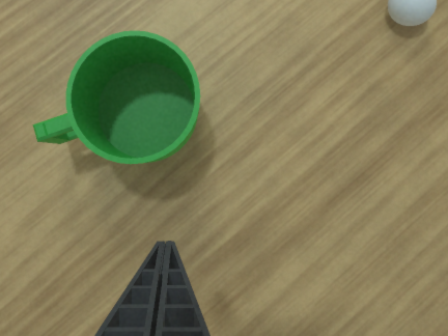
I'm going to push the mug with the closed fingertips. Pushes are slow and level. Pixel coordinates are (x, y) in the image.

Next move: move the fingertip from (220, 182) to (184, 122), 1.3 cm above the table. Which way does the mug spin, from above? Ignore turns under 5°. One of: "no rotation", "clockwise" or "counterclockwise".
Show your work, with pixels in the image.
In the image, it goes mostly up.
The center of mass is at (134, 107). Projected to the push's height, it's at (138, 110).
The push's line passes right of the center of mass.
Pushing up, right of the center of mass, turns it counterclockwise.
Answer: counterclockwise
